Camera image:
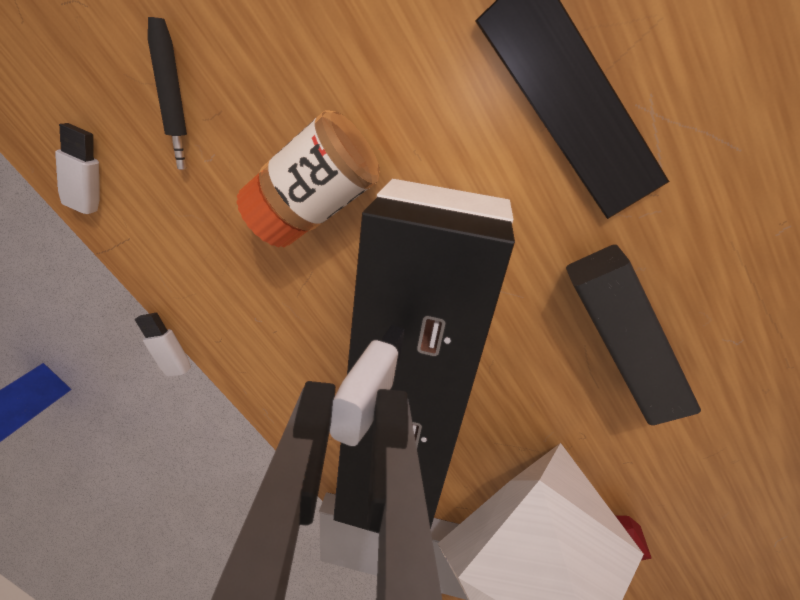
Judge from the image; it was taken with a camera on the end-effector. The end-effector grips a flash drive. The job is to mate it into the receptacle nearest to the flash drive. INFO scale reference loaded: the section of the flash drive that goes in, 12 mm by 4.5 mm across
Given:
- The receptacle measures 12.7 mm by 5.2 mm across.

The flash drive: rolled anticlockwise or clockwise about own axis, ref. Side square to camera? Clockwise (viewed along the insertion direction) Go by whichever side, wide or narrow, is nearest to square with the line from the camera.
Anticlockwise

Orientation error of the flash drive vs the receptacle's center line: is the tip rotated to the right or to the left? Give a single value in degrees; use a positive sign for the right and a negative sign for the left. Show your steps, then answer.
Tip at (395, 342)
30 mm back along its center line: (356, 404)
If it were straight, that would be at (371, 408)
The difference has a component of 15.8 px to the left
At about 3.97 px/mm, that's 15.8 / 3.97 = 4.0 mm
Its tail end leans asin(4.0 / 30) = 8° that way, so its tip points to the right
Answer: 8

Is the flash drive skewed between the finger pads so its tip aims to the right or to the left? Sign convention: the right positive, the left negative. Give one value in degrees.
19
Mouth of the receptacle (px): (431, 336)
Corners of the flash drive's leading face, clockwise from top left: (391, 324), (405, 328), (399, 359), (386, 354)
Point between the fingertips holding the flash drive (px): (355, 399)
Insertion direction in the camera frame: [0.21, -0.45, 0.87]
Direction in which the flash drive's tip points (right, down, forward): [0.33, -0.42, 0.84]
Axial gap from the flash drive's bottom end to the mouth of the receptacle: 6.5 mm
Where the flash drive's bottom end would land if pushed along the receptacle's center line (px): (399, 331)
